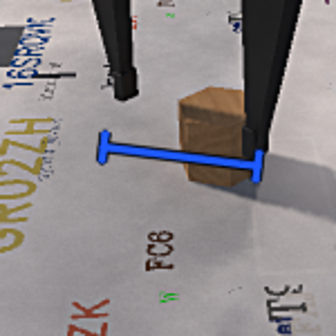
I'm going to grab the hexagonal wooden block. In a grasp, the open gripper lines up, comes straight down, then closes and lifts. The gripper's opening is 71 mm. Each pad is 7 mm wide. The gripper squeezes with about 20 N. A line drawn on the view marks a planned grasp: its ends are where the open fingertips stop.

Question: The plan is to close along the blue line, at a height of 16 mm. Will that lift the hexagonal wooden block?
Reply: No.
